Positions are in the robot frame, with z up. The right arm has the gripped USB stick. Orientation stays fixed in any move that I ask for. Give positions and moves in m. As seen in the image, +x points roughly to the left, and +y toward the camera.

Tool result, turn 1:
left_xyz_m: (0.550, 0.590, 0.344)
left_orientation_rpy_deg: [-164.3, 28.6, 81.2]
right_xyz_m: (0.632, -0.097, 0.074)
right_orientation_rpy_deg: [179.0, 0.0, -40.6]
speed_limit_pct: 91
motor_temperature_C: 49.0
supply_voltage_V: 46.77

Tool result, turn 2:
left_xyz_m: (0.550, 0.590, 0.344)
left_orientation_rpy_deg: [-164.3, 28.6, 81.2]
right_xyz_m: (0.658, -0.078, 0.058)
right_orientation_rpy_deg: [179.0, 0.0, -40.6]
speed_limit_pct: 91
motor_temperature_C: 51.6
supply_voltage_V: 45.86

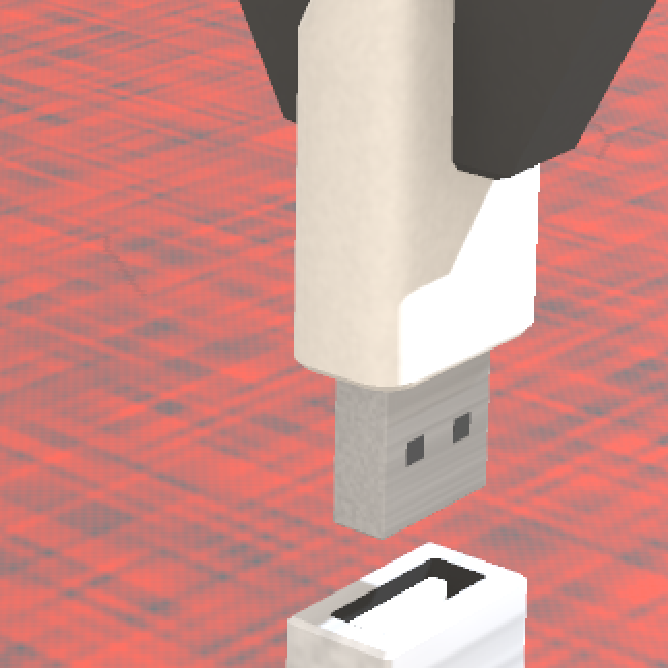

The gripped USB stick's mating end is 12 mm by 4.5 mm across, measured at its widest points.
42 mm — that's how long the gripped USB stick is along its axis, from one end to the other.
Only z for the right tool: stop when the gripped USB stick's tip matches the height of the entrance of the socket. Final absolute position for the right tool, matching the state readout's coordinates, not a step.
(0.658, -0.078, 0.051)

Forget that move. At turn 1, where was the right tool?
(0.632, -0.097, 0.074)

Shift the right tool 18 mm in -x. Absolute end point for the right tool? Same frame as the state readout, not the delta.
(0.640, -0.078, 0.058)
